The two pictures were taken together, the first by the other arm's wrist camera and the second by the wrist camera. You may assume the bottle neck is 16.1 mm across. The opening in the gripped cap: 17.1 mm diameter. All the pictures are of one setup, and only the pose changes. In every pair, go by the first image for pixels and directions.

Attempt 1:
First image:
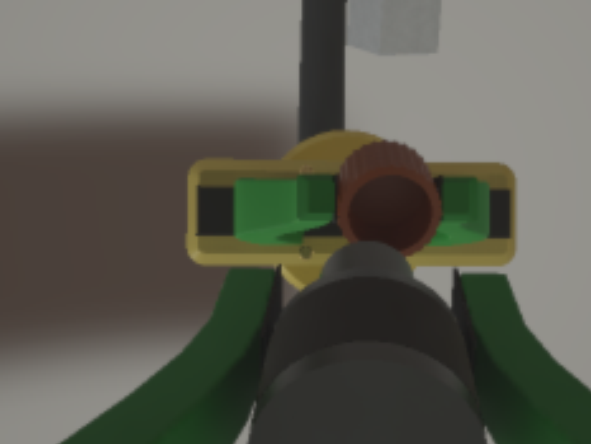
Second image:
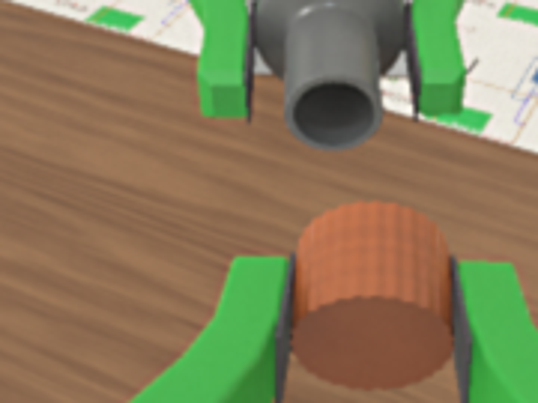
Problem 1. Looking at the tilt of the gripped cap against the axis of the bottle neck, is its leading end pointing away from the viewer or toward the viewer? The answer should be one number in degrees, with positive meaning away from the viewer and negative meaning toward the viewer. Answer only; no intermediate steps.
+4
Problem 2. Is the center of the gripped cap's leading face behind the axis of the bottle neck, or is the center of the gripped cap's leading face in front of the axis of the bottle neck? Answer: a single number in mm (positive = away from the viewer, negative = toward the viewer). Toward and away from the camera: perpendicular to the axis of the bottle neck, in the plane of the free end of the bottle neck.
-1.3
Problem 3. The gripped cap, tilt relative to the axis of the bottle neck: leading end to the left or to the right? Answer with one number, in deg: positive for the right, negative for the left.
+3
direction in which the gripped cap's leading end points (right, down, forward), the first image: [0.05, 0.38, -0.92]

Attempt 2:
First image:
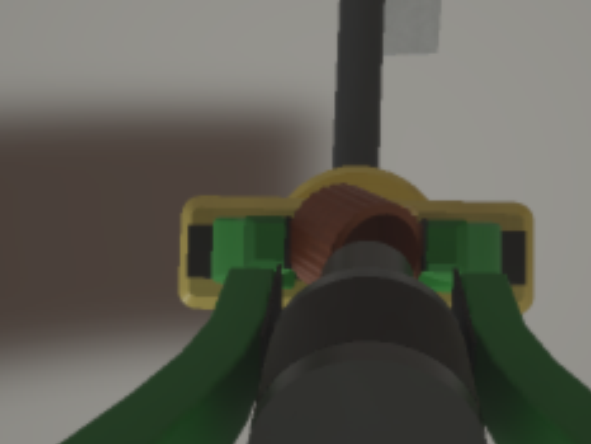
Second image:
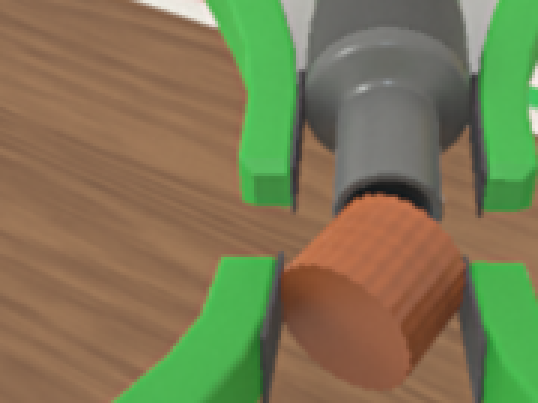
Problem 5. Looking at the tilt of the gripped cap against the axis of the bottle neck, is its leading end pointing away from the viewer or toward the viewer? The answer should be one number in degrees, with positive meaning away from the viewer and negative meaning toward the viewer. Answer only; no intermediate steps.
-3
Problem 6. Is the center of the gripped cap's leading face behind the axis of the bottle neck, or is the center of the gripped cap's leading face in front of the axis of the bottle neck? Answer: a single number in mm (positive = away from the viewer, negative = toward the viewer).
-0.9
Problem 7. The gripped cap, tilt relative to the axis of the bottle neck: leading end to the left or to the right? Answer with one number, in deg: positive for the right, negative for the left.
+32
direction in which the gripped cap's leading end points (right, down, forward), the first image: [0.52, 0.23, -0.82]

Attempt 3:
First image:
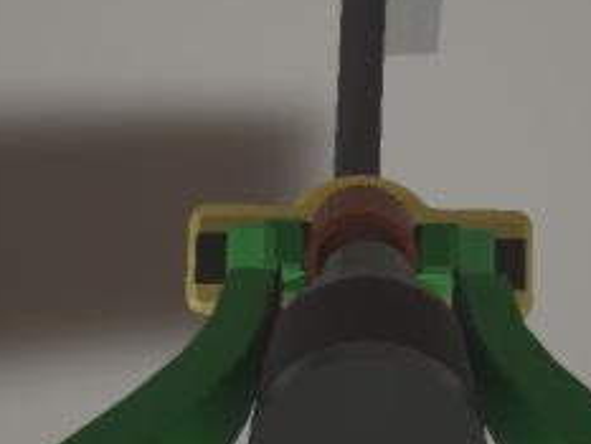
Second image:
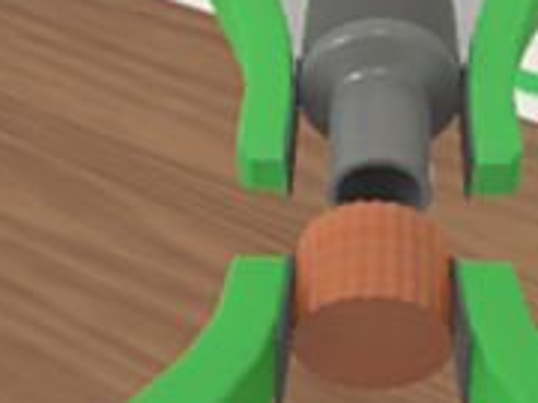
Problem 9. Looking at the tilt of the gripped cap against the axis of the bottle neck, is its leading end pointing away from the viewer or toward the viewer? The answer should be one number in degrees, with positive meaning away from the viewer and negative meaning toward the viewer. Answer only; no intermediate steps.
0
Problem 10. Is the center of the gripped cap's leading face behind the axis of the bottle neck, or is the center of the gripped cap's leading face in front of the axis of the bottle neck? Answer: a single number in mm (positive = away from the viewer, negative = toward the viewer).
+2.4
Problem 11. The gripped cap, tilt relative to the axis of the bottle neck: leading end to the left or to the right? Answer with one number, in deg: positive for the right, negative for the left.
0
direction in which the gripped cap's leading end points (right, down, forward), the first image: [-0.01, 0.33, -0.94]

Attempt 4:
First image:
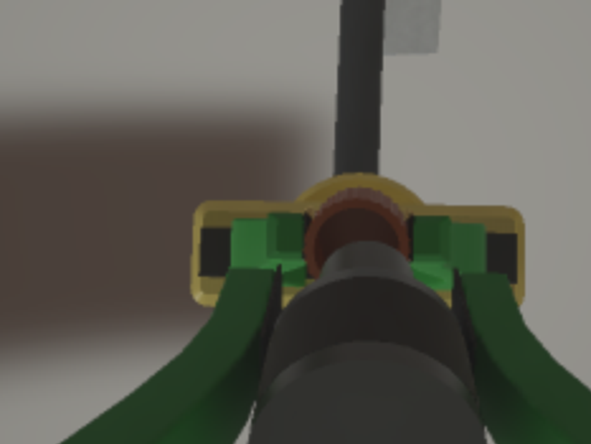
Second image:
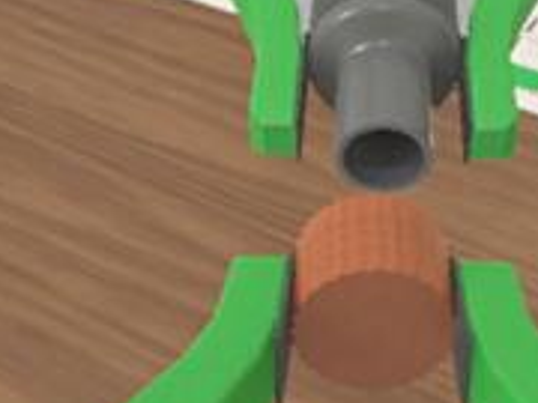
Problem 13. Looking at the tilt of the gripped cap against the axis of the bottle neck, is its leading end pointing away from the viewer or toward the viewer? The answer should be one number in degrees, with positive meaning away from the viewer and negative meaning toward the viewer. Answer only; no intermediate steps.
-11
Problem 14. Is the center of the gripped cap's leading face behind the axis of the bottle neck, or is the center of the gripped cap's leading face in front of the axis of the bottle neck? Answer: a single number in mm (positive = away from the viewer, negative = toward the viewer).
+4.0
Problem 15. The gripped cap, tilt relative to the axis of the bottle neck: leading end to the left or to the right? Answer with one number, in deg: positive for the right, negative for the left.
-2
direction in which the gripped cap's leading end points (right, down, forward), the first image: [-0.04, 0.15, -0.99]

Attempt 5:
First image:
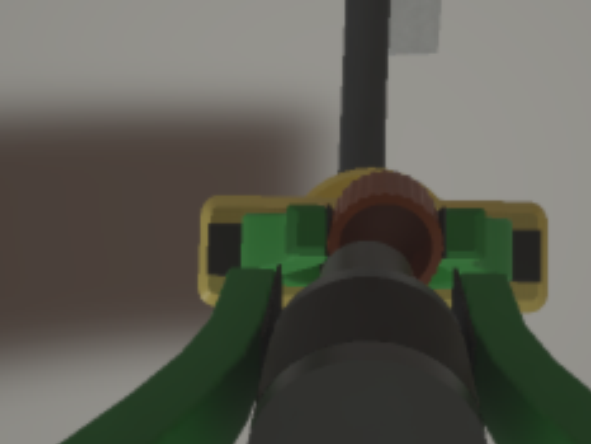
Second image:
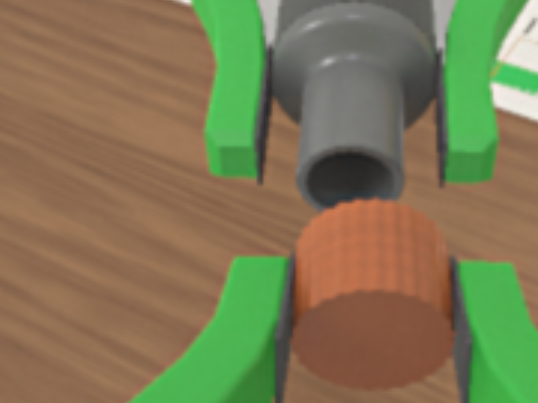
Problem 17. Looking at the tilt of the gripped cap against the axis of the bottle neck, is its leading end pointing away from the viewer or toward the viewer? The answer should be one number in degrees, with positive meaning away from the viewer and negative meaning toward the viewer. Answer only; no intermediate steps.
-3
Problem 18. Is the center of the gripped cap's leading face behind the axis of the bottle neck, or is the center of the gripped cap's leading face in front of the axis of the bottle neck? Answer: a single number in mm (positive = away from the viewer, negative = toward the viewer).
-1.3
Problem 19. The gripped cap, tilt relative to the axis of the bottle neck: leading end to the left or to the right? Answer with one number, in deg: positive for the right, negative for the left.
-1
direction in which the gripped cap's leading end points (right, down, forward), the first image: [-0.03, 0.29, -0.96]
